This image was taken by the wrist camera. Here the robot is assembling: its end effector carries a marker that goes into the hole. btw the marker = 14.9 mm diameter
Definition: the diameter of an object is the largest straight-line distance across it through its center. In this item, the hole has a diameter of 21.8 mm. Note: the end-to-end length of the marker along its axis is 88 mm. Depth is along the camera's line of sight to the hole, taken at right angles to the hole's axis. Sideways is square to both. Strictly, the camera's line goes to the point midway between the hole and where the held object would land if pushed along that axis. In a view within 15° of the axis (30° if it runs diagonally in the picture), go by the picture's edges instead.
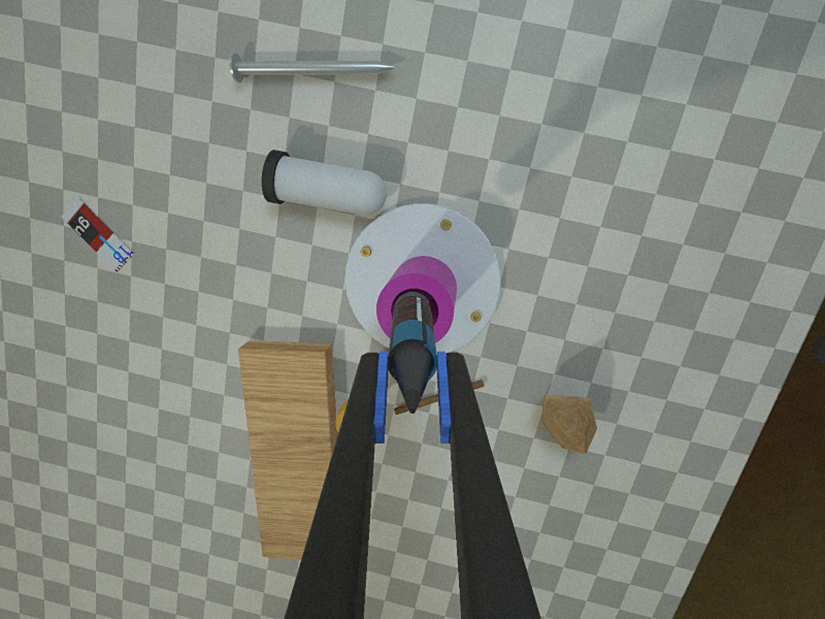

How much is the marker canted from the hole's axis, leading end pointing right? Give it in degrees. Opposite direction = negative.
-6
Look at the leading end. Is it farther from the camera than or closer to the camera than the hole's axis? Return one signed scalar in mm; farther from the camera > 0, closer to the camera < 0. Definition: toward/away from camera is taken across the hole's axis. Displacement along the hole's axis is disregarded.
-7.5
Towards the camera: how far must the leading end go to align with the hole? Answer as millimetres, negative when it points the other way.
-7.5
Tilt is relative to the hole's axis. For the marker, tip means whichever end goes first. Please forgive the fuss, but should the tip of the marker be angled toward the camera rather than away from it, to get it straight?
Yes
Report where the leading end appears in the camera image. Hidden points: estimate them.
[412, 309]
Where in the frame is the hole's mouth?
[414, 311]
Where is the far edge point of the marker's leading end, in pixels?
[406, 323]
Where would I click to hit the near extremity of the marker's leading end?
[418, 294]
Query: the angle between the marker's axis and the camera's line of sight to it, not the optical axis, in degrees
16°
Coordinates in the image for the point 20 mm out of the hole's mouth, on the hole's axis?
[409, 325]
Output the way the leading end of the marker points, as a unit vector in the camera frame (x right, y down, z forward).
[0.00, -0.28, 0.96]
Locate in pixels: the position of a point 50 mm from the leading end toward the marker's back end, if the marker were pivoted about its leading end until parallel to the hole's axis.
[393, 354]
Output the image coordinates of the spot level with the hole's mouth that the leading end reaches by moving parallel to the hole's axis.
[418, 295]
